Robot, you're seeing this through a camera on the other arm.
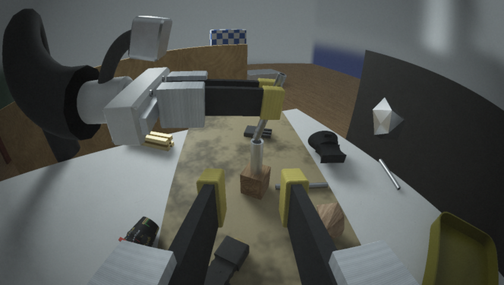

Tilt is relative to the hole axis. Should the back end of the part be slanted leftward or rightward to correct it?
It should be slanted leftward.
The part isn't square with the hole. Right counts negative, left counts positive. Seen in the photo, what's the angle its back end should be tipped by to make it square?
16°
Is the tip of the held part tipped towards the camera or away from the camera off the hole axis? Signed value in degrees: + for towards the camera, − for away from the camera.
-8
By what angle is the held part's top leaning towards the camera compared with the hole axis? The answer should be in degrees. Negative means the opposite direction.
8
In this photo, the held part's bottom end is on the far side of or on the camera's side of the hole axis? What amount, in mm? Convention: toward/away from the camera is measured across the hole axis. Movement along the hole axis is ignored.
camera's side, 1.8 mm
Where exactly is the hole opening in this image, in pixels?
(257, 141)
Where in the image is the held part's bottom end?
(256, 137)
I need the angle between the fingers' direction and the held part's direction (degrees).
100°
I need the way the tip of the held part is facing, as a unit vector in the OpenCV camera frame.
[-0.29, 0.73, 0.62]
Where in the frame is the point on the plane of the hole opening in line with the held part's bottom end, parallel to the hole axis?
(256, 142)
